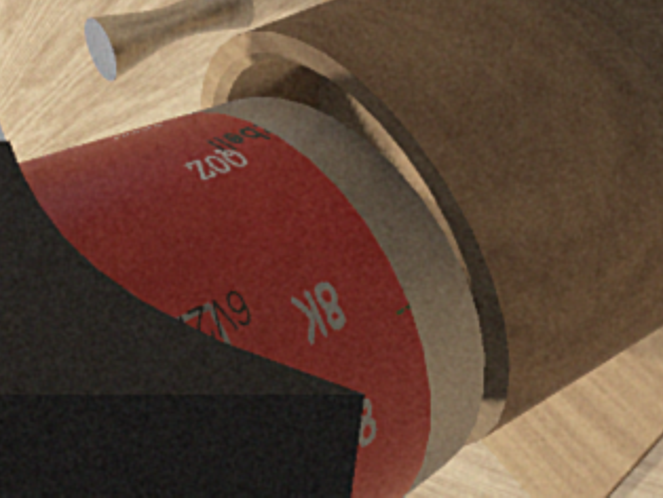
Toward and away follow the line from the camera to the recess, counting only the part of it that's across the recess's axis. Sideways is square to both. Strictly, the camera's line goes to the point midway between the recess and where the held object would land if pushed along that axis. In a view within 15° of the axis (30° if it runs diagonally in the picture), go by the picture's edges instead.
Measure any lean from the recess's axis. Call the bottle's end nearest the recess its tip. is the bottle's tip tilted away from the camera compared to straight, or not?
yes

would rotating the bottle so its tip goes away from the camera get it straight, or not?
no

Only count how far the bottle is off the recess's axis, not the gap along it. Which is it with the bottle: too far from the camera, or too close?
Too close to the camera, 5.3 mm.

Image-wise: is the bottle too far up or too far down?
Too far down
